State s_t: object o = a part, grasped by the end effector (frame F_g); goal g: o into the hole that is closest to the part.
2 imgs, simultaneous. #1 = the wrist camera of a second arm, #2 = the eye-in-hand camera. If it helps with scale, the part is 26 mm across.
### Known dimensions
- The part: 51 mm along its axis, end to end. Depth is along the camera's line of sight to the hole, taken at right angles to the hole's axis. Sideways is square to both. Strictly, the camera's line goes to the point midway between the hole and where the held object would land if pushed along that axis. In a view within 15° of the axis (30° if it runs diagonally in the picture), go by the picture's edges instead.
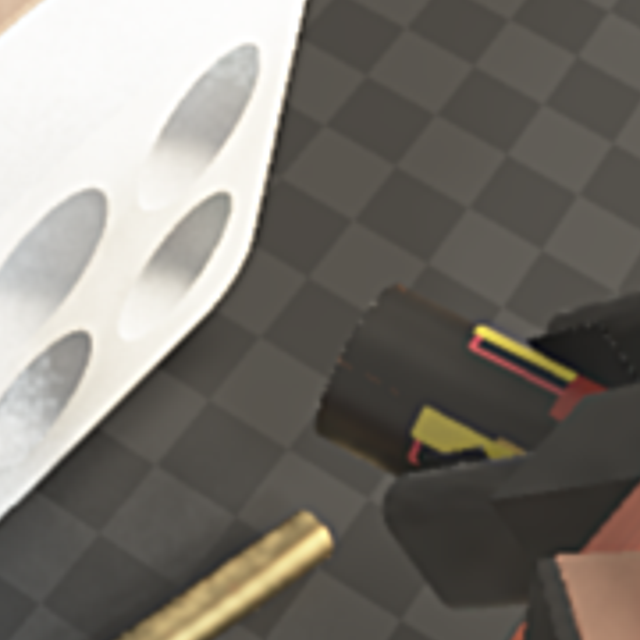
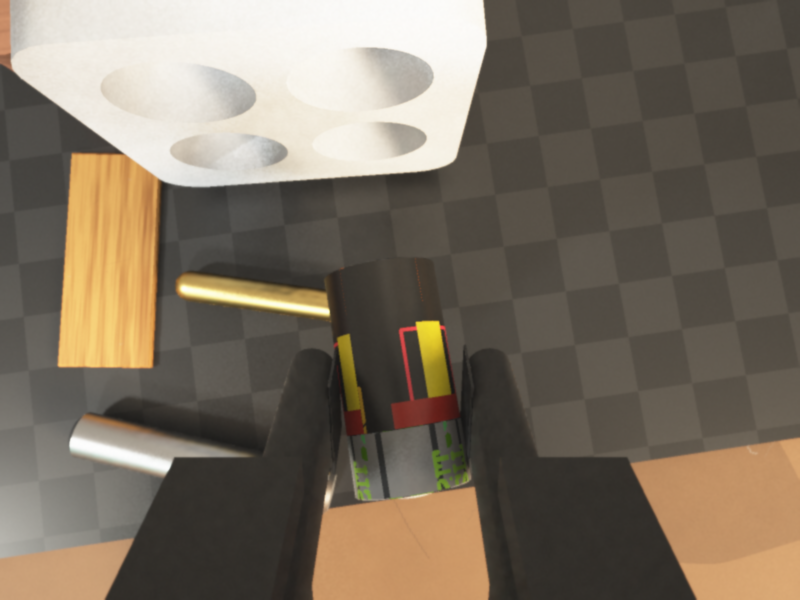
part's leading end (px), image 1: (357, 358)
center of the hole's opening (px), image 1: (177, 265)
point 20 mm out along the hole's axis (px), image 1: (277, 336)
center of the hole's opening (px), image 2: (370, 143)
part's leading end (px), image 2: (379, 271)
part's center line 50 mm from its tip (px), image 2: (413, 488)
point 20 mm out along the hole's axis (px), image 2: (375, 220)
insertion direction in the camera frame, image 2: [-0.07, -0.99, 0.09]
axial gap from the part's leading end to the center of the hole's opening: 0.0337 m
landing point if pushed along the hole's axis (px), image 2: (369, 132)
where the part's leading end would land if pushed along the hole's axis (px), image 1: (182, 236)
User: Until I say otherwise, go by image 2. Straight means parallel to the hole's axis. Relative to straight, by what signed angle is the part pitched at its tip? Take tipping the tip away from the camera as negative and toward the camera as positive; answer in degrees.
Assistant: -4°
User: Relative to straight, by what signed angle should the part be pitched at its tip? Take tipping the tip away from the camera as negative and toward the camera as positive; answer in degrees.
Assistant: +4°
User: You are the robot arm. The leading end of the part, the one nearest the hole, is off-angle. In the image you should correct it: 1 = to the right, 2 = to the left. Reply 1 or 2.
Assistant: 1
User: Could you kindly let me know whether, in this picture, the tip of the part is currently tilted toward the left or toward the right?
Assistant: The tip is tilted toward the left.
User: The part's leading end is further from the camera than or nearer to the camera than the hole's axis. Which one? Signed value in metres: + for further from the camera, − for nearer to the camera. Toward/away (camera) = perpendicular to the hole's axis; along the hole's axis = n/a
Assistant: -0.0078
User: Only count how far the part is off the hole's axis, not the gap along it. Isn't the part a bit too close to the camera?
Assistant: Yes
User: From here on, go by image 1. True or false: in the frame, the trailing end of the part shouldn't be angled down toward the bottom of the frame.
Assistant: False
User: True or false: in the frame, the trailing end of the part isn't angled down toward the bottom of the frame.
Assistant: True
